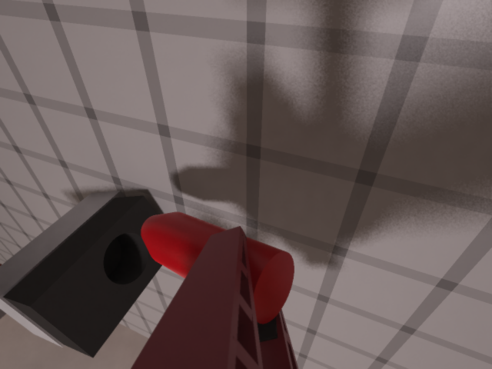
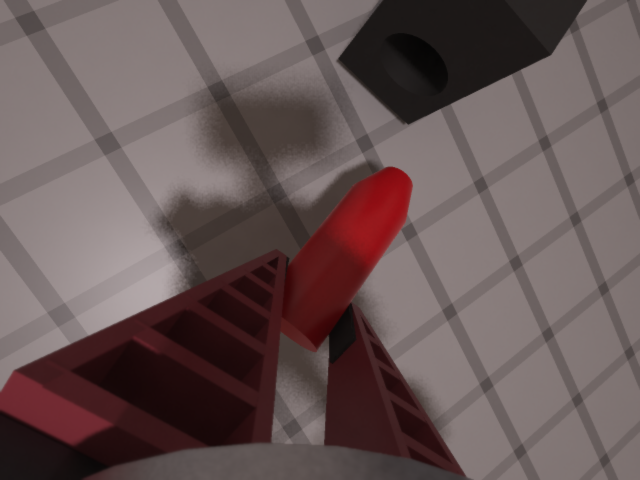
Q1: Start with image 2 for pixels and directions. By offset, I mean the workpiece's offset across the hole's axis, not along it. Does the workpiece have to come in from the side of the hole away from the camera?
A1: Yes

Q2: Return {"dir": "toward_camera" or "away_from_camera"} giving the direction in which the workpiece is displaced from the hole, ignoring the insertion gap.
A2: {"dir": "away_from_camera"}

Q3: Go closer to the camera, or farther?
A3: Closer.

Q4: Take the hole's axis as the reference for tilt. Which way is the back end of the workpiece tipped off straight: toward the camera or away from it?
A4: The back end is tipped toward the camera.

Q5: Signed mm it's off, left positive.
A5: -21.3 mm
